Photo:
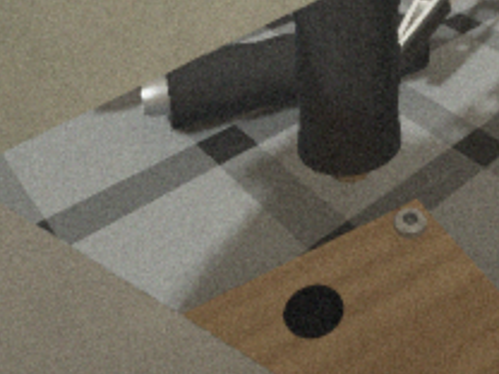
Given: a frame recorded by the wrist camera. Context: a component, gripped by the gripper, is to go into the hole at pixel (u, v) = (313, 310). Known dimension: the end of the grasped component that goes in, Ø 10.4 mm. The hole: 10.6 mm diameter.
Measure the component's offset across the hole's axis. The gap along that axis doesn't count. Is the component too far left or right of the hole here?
right

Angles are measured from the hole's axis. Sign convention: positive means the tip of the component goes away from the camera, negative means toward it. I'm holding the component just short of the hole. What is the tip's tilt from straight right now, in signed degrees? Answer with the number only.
-3

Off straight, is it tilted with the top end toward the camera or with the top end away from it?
Top away

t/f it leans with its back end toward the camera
false

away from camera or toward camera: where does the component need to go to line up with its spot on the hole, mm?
toward camera, 14.3 mm

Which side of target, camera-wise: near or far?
Far.

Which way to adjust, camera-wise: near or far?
Near.
